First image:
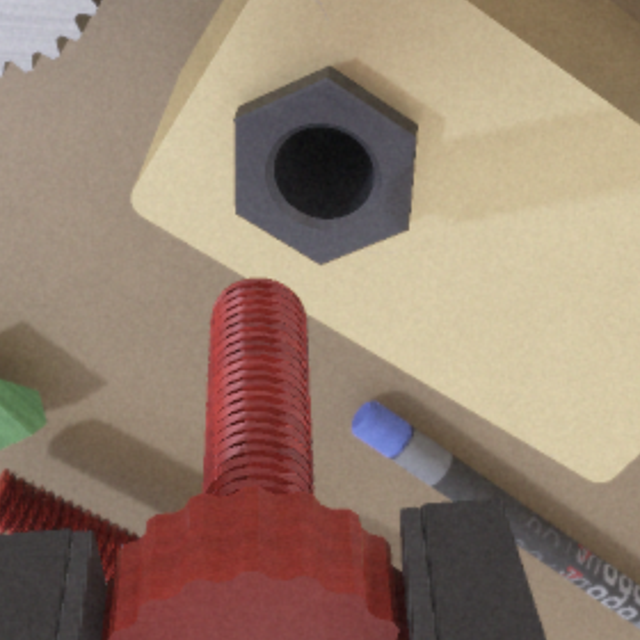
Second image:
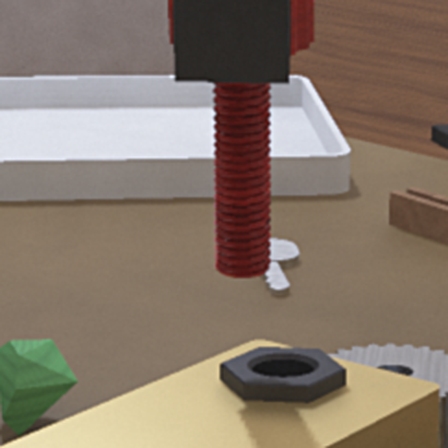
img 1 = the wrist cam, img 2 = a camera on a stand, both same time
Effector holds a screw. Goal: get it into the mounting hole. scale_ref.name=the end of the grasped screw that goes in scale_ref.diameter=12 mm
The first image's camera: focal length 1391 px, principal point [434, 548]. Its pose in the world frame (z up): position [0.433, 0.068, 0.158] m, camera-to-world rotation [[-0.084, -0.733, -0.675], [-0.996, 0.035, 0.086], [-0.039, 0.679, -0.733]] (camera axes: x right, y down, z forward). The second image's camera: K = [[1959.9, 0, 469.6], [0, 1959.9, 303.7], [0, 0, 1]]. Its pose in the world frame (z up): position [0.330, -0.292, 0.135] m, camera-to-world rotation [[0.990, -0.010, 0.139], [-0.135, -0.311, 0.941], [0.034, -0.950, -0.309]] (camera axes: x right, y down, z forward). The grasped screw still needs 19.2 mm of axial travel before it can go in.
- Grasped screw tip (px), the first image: [259, 316]
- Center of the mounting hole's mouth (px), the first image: [323, 177]
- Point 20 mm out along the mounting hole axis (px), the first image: [306, 259]
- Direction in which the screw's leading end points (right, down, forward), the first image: [-0.09, -0.67, 0.73]
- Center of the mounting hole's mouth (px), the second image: [283, 365]
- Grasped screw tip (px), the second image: [242, 267]
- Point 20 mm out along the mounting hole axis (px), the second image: [283, 273]
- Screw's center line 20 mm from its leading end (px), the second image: [242, 179]
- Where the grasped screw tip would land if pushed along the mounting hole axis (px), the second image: [243, 353]
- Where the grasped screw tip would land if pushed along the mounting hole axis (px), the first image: [277, 236]
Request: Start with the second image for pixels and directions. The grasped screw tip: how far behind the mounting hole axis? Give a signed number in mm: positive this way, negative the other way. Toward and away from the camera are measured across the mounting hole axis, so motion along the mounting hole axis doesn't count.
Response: 7.0
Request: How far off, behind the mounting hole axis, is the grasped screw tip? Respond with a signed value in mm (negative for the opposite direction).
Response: 7.0
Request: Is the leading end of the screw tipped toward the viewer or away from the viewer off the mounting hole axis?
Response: Away
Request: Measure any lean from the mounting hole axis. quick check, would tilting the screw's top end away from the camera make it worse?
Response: no
